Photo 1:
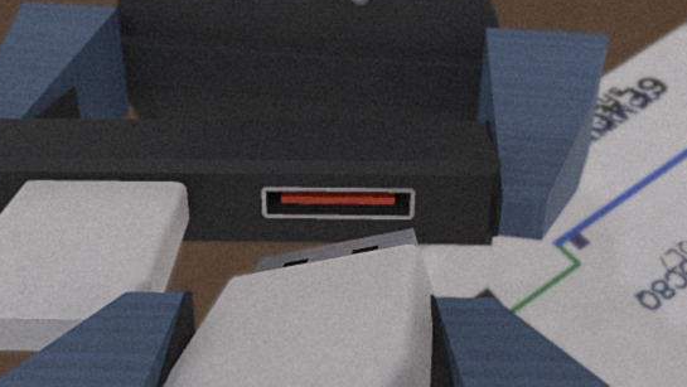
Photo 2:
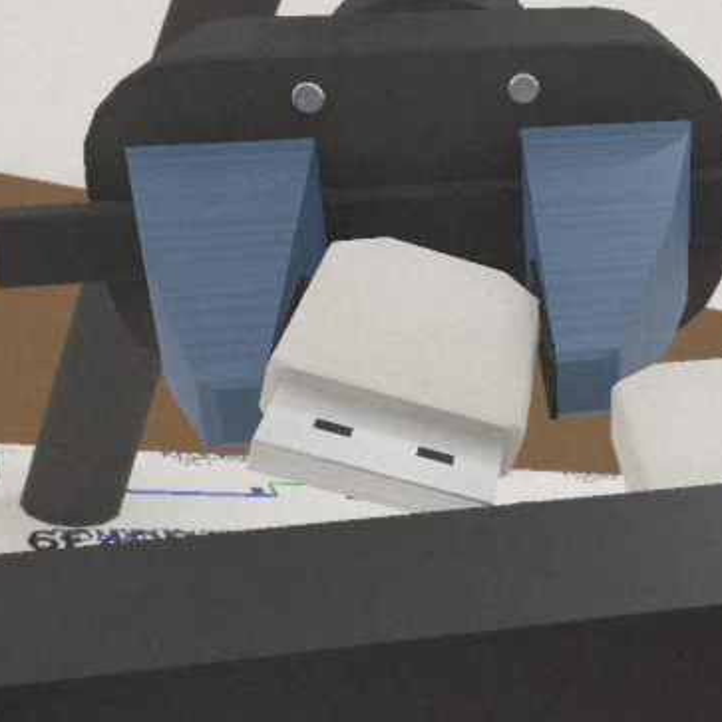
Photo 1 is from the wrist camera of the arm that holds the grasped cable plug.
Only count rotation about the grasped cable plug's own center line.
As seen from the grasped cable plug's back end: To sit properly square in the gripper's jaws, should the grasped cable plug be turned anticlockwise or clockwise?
Clockwise

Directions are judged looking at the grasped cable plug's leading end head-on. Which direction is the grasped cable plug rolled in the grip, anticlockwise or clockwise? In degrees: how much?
Clockwise, 18°

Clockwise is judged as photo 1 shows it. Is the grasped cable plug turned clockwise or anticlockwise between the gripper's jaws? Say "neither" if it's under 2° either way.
Anticlockwise

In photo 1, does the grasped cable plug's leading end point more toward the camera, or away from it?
Away
